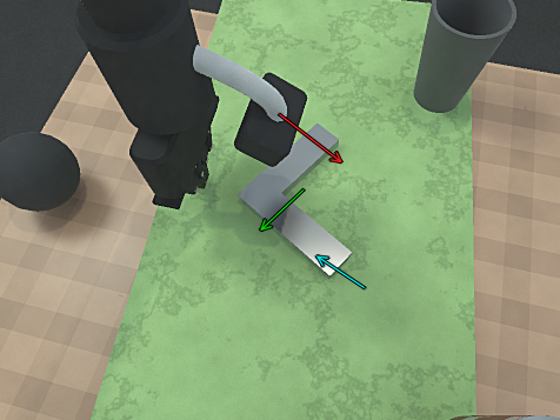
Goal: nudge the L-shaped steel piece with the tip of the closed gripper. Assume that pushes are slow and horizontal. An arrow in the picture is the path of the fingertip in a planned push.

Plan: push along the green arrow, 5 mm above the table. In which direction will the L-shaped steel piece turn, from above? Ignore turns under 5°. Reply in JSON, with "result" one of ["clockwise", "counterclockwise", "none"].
{"result": "none"}
